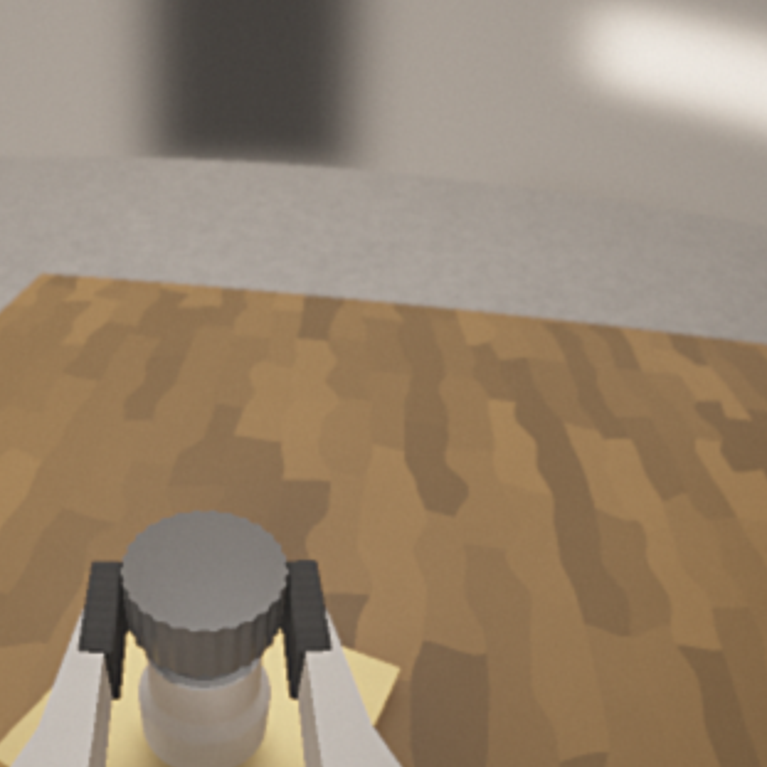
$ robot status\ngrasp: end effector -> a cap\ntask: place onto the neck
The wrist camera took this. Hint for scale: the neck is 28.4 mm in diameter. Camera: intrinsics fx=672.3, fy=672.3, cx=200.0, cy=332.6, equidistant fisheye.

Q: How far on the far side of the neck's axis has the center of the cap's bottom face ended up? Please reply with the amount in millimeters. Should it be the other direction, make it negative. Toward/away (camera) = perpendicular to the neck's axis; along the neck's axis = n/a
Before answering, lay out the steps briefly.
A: Bottom at [204, 613], neck at [204, 640]
Gap along the axis ≈ 9.7 mm
Pushed straight on, it lands at [204, 638]
Its miss has a component of 2.6 px away from the camera
Scale that way ≈ 3.28 px/mm
Offset = 2.6 / 3.28 = 0.8 mm
Answer: +0.8
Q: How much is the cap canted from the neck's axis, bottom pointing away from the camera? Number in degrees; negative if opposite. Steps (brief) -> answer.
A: If it were straight, the cap would be seen about 39° from end-on
It's seen about 39° from end-on
Its back end leans 39 - 39 = 0°
Answer: 0
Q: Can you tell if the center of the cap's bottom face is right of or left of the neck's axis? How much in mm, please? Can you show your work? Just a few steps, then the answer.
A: Bottom at [204, 613], neck at [204, 640]
Gap along the axis ≈ 9.7 mm
Pushed straight on, it lands at [204, 638]
Its miss has a component of 0.1 px right
Scale that way ≈ 4.22 px/mm
Offset = 0.1 / 4.22 = 0.0 mm
Answer: 0.0 mm
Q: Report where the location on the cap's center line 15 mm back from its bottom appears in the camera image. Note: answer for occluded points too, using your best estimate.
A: [204, 570]
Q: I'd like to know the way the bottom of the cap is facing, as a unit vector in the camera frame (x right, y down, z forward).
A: [0.01, 0.89, 0.46]
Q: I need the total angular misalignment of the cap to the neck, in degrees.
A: 0 degrees
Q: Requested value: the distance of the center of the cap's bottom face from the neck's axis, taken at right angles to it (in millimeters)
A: 0.8 mm
